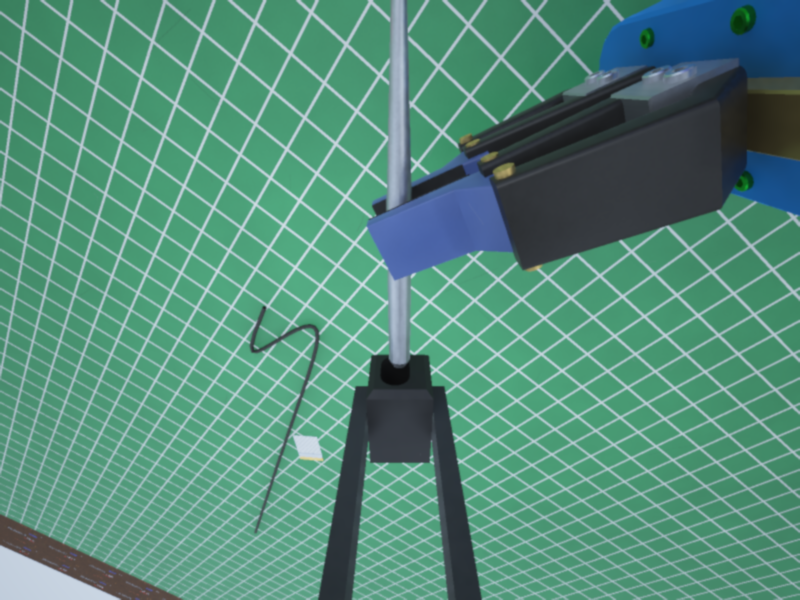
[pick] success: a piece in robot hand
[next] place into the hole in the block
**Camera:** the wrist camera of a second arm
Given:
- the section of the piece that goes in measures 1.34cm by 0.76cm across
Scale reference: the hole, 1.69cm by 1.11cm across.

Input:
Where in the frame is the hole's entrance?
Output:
(395, 370)
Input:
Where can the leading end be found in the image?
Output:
(399, 361)
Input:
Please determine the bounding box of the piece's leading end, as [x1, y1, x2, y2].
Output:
[393, 354, 405, 368]
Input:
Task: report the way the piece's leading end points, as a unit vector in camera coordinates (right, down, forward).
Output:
[0.00, 0.87, 0.50]
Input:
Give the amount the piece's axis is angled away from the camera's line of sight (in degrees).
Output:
51°
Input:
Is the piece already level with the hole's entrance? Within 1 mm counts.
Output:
No
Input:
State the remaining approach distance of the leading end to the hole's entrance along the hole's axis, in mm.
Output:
4 mm
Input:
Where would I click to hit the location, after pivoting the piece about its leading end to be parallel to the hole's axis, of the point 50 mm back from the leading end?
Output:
(399, 234)
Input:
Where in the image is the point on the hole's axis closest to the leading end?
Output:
(395, 362)
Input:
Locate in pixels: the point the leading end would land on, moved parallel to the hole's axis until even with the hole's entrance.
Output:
(399, 368)
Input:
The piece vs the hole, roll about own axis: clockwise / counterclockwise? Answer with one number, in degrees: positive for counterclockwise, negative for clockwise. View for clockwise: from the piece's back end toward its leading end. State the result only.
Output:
0
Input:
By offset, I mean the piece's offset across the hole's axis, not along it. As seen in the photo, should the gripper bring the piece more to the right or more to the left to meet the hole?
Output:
It should bring it more to the left.
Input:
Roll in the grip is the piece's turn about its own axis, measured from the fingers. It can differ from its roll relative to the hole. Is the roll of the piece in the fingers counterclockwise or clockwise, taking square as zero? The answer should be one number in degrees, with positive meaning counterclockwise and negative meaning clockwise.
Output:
0
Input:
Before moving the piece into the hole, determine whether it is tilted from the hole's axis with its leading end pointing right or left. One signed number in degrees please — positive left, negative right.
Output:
0
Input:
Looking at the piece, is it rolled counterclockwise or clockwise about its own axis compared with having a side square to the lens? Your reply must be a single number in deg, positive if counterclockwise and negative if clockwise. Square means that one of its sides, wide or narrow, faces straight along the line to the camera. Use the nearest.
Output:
0
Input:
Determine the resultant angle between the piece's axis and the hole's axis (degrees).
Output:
0°
